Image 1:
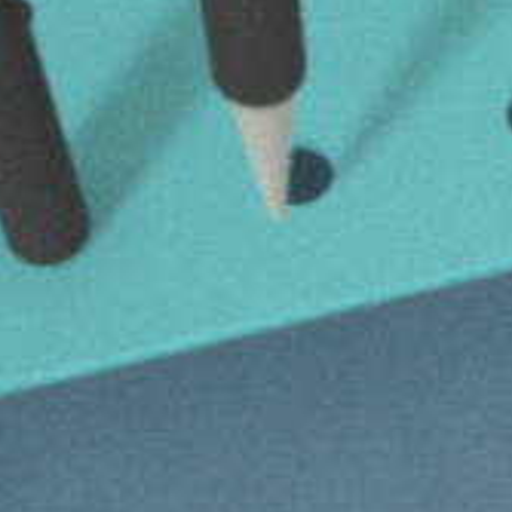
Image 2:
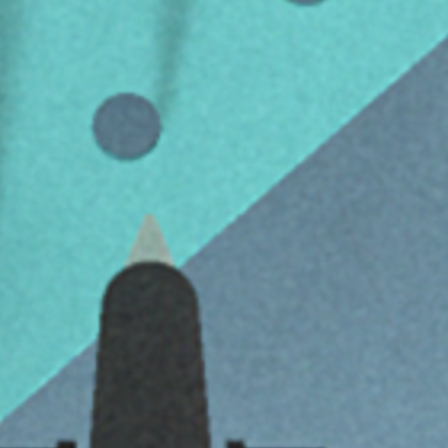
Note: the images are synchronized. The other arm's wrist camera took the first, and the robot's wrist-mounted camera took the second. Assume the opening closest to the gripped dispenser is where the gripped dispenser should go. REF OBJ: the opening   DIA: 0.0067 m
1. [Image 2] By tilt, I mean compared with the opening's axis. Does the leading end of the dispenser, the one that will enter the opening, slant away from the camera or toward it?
away
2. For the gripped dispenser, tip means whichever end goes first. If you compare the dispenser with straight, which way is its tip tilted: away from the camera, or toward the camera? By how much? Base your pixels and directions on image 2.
Away from the camera, 3 degrees
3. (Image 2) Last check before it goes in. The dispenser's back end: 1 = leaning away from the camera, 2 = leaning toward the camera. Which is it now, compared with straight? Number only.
2
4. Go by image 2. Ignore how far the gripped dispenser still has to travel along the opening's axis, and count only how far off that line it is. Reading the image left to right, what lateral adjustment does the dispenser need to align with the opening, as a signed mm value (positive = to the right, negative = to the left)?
-2.4 mm
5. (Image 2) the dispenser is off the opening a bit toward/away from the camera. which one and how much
away, 6.9 mm
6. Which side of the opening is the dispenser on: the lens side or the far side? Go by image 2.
the far side
